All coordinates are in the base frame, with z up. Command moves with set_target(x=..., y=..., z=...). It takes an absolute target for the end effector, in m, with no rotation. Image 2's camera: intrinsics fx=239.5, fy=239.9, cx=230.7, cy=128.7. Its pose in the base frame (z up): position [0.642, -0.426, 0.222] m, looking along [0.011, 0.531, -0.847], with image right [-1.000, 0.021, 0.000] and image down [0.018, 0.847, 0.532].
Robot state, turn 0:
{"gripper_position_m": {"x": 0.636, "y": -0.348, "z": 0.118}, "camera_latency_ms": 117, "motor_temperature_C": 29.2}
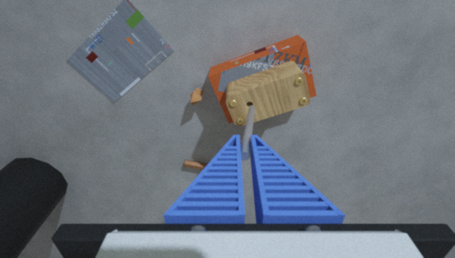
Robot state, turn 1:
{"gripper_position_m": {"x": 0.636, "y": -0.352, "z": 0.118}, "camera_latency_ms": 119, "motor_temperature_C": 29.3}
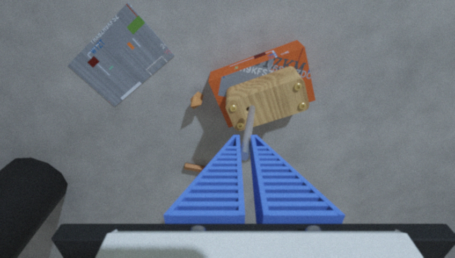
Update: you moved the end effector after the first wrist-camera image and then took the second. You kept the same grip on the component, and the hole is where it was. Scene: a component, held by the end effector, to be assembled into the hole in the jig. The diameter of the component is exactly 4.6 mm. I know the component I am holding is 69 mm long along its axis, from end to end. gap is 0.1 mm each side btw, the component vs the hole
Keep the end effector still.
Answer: set_target(x=0.636, y=-0.352, z=0.118)

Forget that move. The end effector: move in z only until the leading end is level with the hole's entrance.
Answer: set_target(x=0.636, y=-0.352, z=0.109)
